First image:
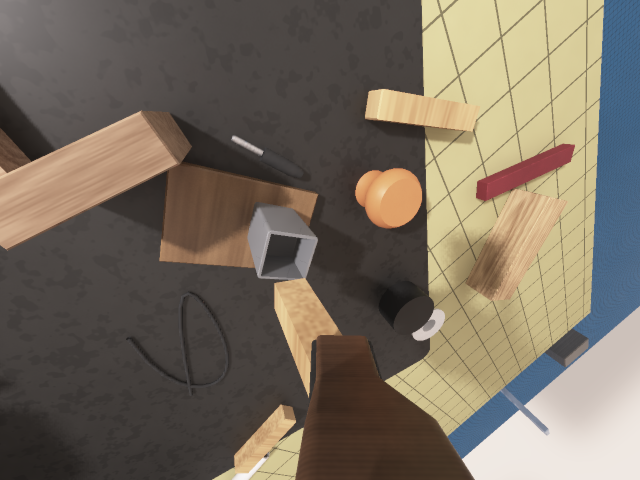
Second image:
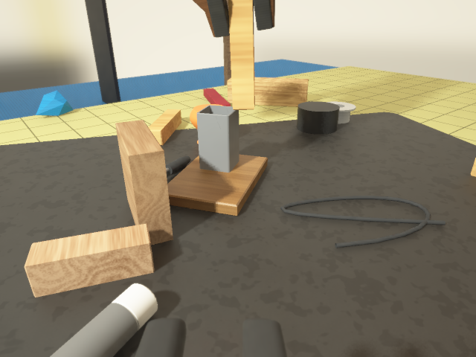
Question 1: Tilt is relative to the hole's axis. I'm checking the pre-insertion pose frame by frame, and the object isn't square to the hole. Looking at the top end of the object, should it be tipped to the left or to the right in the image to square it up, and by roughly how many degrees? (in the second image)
To the right, about 2°
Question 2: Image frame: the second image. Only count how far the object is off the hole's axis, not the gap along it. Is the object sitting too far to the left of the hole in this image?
No
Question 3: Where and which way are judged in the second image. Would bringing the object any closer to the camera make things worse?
Yes
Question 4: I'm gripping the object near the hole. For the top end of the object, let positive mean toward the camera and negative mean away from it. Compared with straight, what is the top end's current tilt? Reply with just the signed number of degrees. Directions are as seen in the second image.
-2
